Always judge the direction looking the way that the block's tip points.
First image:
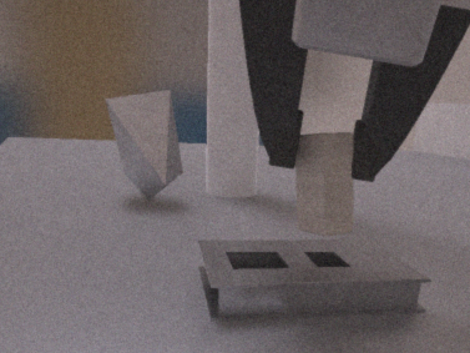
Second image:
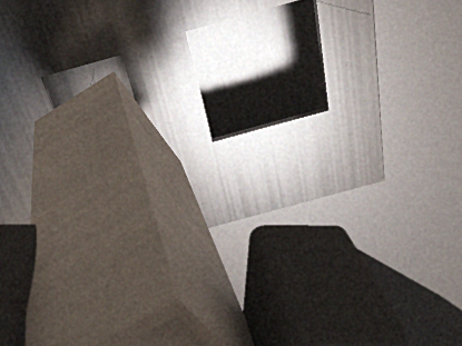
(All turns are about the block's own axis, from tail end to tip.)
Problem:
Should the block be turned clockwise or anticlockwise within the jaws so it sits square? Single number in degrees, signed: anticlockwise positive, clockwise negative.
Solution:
-31
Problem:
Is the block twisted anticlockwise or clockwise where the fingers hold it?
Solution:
Anticlockwise
